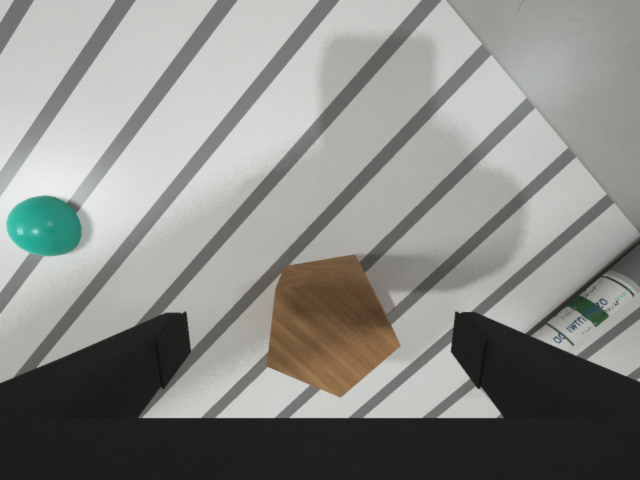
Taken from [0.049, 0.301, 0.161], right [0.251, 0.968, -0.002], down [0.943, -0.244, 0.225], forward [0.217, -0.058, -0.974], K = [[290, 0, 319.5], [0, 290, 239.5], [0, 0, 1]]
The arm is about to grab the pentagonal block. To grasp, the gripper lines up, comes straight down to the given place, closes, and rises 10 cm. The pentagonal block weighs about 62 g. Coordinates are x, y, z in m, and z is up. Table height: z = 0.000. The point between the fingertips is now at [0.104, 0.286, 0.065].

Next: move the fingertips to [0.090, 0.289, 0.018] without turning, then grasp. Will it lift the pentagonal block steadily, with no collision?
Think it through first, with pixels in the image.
Open fingertips: [224, 258] and [413, 258]
Their height above the table: 0.018 m
Way in: clear.
The fingers overlap it by 0.016 m from their tips.
They meet a corner or a slope.
That's too steep for friction to hold.
Answer: No.

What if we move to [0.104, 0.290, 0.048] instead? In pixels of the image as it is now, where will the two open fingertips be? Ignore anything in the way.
[214, 308] and [442, 308]

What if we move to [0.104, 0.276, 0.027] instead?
[203, 295] and [398, 295]

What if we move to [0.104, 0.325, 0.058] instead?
[292, 299] and [544, 298]

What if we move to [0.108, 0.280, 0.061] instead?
[182, 339] and [433, 339]

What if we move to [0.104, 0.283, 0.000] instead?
[232, 274] and [397, 274]

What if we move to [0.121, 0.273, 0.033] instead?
[204, 334] and [402, 334]

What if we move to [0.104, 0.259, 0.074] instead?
[101, 364] and [385, 364]

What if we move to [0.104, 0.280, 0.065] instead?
[171, 336] and [434, 335]
